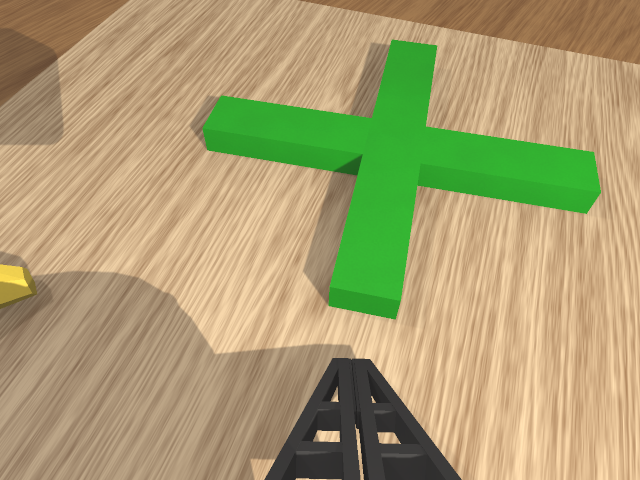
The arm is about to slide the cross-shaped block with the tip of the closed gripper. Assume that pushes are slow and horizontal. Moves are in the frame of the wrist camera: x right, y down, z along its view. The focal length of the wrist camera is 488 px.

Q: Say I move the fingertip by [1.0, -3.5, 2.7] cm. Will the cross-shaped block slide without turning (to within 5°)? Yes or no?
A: Yes

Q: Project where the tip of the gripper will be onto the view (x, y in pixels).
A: [373, 252]

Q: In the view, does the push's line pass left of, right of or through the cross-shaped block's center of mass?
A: Through it

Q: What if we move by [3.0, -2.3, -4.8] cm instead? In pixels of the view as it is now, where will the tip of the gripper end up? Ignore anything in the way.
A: [504, 318]

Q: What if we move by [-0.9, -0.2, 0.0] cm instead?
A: [322, 359]
